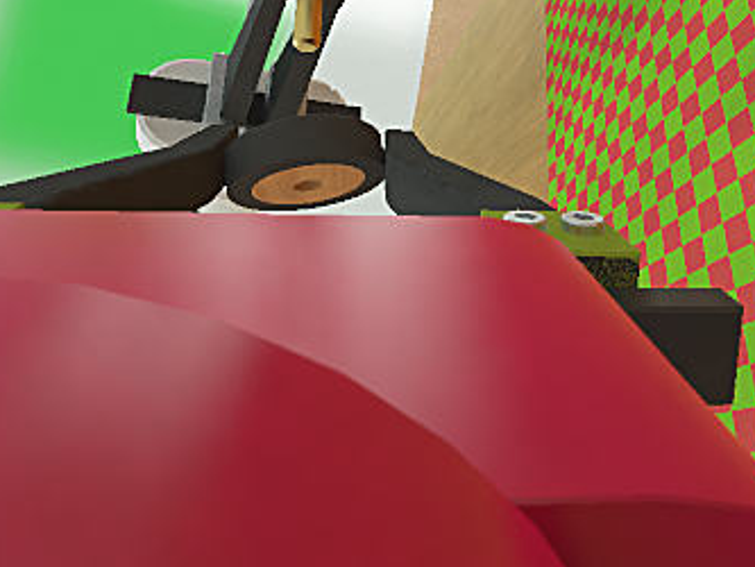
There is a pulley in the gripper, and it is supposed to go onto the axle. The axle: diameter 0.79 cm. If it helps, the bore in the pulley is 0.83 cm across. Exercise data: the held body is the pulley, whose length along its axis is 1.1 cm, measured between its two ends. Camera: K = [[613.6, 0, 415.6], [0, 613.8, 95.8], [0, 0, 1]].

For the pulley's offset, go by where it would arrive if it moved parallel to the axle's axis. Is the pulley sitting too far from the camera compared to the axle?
No
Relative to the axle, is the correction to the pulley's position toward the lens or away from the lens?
Away from the lens
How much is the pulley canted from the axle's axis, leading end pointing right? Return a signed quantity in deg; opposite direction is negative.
-10
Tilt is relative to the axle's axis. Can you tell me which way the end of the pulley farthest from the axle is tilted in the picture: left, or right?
Right
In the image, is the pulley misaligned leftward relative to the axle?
No
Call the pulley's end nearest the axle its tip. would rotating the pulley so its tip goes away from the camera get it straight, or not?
no
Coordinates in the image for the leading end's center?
(304, 147)
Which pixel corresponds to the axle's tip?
(306, 47)
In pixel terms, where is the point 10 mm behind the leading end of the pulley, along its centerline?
(308, 182)
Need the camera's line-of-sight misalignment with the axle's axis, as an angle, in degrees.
63°
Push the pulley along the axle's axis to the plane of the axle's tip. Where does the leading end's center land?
(311, 43)
